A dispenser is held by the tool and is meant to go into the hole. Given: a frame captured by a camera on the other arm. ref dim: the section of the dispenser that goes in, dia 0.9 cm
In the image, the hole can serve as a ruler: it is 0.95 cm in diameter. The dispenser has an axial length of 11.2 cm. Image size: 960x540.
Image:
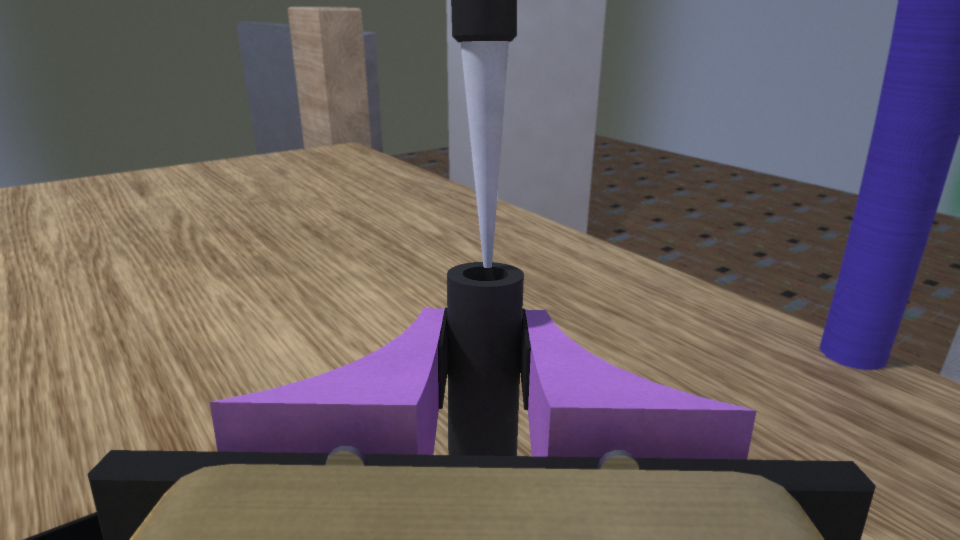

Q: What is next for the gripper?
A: Shift the dispenser 3.4 mm towards the camera. Then push it straight in.

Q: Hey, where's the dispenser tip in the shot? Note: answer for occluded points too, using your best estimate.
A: (487, 266)

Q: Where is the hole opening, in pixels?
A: (485, 273)

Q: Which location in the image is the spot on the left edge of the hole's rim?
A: (462, 273)

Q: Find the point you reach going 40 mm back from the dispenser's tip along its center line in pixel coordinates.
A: (485, 66)

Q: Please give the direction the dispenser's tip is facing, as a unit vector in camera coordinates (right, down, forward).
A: [0.01, 0.94, 0.34]

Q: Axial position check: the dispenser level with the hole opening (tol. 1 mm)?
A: yes

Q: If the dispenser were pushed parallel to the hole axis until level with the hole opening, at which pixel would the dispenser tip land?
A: (487, 268)

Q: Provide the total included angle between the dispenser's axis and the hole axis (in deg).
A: 2°
